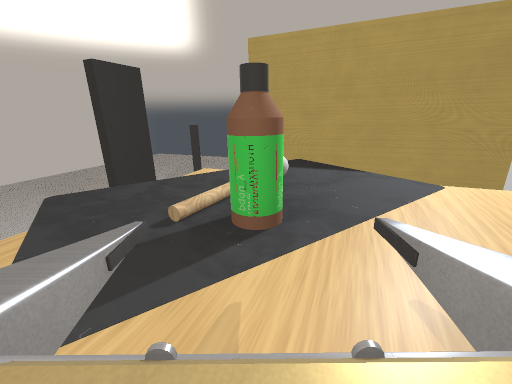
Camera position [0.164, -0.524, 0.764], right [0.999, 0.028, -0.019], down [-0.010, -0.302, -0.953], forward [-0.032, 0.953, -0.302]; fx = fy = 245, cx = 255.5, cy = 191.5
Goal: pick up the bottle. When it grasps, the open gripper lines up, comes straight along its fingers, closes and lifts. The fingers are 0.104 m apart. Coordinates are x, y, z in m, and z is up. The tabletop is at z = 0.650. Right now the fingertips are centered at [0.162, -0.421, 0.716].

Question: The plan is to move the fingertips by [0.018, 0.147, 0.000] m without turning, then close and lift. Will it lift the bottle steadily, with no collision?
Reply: No.
